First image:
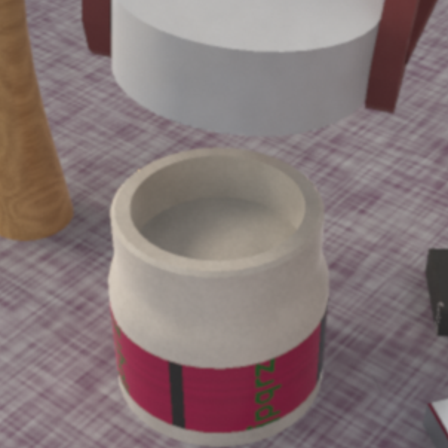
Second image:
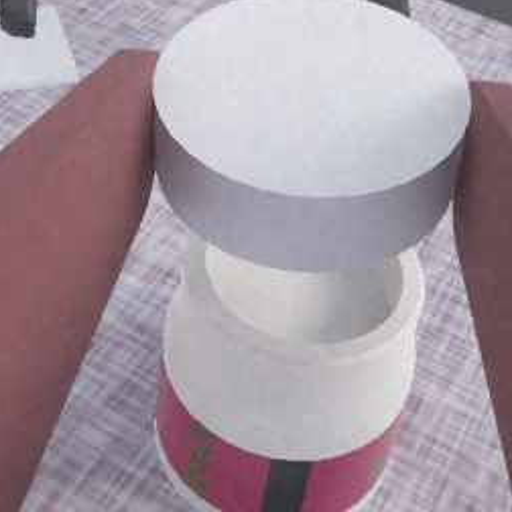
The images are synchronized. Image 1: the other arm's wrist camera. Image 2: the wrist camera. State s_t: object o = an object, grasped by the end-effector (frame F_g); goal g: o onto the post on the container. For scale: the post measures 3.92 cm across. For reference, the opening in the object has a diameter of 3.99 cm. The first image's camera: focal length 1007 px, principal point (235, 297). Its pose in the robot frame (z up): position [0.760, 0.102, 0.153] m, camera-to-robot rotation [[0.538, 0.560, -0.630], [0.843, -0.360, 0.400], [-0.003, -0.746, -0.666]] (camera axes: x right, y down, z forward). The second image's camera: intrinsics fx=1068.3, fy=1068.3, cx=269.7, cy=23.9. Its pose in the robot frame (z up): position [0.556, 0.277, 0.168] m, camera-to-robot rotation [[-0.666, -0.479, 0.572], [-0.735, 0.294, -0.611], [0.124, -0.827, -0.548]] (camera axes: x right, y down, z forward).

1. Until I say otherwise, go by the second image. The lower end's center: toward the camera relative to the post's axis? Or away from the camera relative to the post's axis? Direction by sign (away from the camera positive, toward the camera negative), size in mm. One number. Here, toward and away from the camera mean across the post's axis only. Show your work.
The second image: lower end at (305, 157), post at (305, 264)
The first image: lower end at (241, 70), post at (217, 204)
Let g be the gap along the axis, d the offset away from the second image's camera, and s the offset to the right in the second image
s ≈ -3.1 mm
In the second image it looks 14.8 mm out along the axis: 0.7 g + 0.71 d + 0.01 s = 14.8
In the first image it looks 22.3 mm out along the axis: 0.8 g - 0.56 d + 0.21 s = 22.3
Solving: g = 25.6 mm, d = -4.4 mm
Answer: -4.4

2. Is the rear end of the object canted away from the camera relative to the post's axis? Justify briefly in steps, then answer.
If it were straight, the object would be seen about 50° from end-on
It's seen about 46° from end-on
Its rear end leans 50 - 46 = 4° toward the camera, so its lower end points away from the camera
Answer: no

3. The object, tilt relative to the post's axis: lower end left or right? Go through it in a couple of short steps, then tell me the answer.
Lower end at (305, 157)
10 mm back along its center line: (310, 104)
If it were straight, that would be at (315, 102)
The difference has a component of 5.0 px left
At about 7.19 px/mm, that's 5.0 / 7.19 = 0.7 mm
Its rear end leans asin(0.7 / 10) = 4° that way, so its lower end points right
Answer: right

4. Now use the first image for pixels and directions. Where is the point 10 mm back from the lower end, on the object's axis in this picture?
(246, 14)

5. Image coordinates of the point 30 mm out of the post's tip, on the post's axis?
(214, 55)

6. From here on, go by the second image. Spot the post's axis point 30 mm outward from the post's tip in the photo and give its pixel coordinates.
(334, 118)

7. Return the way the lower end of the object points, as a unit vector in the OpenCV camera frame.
[-0.04, 0.80, 0.60]

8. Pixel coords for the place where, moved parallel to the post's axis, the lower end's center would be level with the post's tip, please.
(282, 279)

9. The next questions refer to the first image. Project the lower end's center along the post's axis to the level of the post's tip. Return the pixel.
(241, 194)
